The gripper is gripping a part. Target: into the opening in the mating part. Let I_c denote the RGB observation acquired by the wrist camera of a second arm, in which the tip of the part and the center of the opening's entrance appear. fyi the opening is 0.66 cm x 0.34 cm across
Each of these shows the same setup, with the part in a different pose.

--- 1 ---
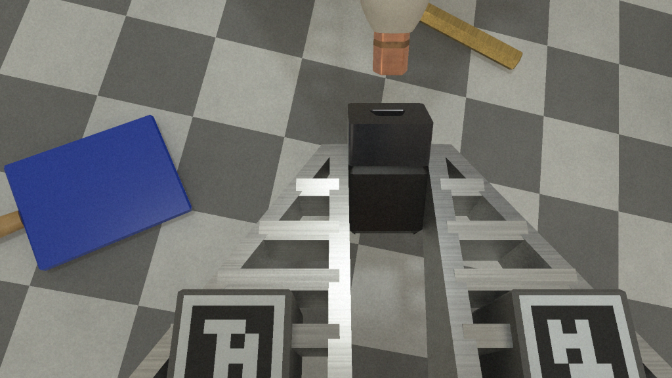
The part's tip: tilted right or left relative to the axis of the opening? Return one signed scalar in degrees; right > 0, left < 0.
0
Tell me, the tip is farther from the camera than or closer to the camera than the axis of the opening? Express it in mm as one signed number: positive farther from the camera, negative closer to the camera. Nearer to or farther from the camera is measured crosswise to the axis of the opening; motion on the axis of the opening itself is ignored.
0.0
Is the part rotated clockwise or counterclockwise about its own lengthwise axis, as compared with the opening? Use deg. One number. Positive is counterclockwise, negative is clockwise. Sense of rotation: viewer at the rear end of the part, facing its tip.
0
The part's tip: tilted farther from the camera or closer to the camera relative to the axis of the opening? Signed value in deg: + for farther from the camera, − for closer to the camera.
0
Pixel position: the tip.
(390, 73)
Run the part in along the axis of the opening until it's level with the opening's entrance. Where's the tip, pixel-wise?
(388, 112)
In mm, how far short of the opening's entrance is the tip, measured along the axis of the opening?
7.5 mm

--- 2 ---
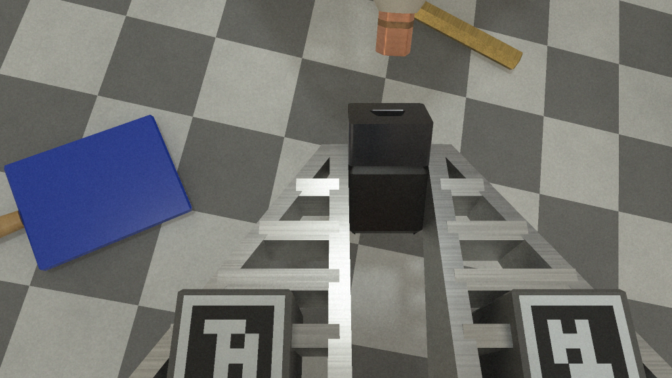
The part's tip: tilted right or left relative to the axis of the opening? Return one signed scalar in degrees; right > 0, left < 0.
-3
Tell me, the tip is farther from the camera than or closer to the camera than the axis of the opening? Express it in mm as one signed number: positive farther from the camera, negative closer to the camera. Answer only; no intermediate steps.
1.6
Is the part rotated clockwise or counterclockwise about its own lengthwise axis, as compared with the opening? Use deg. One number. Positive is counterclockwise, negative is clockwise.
0
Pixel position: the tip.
(393, 54)
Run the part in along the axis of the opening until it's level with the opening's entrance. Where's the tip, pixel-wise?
(390, 110)
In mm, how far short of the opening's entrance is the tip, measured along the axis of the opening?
10.5 mm

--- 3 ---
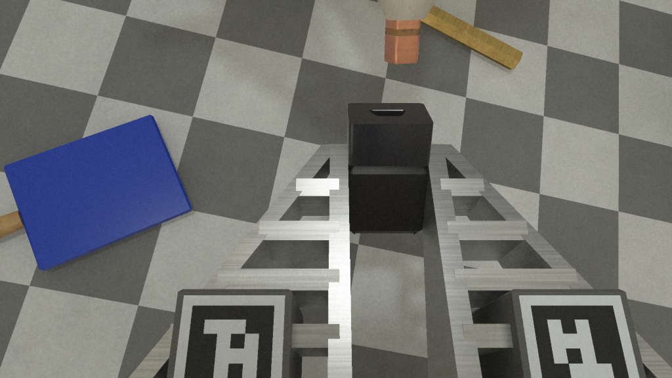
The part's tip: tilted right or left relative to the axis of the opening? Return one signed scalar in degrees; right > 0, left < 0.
1
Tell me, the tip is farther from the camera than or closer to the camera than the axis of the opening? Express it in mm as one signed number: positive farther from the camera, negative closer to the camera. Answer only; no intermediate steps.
-0.1
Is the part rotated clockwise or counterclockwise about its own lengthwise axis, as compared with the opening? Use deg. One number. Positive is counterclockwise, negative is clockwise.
12
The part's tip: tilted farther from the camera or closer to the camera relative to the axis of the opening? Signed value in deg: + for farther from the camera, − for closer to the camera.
-1
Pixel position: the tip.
(403, 61)
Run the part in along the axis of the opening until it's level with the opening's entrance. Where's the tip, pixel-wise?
(399, 113)
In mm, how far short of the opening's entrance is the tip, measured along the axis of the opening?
9.5 mm

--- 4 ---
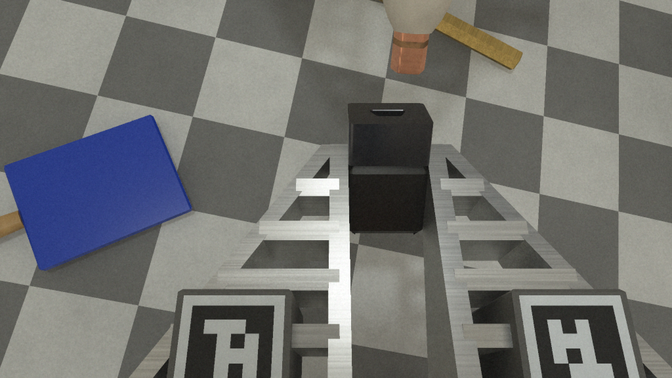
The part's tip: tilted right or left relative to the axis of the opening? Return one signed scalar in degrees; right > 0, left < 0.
-3
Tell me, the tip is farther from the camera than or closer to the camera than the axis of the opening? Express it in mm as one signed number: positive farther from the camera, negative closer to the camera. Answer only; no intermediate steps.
2.6
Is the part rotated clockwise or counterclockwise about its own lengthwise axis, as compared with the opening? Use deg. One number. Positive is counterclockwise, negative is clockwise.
-3
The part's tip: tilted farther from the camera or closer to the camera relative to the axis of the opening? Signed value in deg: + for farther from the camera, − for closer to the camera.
3
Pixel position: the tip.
(407, 71)
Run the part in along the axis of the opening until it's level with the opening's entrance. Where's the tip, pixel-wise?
(405, 109)
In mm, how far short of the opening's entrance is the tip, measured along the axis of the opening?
7.2 mm

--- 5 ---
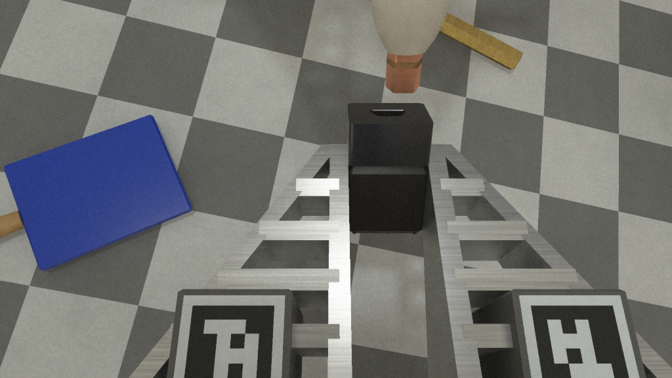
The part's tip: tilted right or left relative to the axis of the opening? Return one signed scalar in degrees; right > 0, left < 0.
-1
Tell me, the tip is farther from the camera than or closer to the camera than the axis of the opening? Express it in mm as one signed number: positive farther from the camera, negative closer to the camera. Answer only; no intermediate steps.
0.7
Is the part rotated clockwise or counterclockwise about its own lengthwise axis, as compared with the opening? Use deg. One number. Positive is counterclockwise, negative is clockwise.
0
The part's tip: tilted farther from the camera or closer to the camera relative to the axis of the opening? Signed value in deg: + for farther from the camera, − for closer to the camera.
9
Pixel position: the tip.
(402, 89)
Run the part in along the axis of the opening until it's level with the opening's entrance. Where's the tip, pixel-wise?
(401, 112)
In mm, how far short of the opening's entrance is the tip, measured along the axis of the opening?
4.3 mm

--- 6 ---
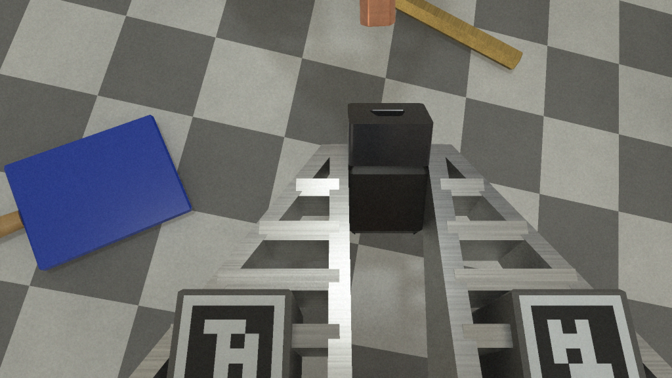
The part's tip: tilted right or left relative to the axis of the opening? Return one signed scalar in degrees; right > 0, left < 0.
3
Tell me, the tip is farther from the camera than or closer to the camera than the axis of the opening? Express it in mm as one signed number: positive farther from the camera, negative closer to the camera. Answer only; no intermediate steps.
3.1
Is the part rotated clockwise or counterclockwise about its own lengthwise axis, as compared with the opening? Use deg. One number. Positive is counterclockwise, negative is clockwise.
0
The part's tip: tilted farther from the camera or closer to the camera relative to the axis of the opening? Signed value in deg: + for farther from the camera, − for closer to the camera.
0
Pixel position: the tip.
(378, 25)
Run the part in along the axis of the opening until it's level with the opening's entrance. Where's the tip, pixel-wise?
(374, 107)
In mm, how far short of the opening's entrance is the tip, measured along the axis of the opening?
15.2 mm
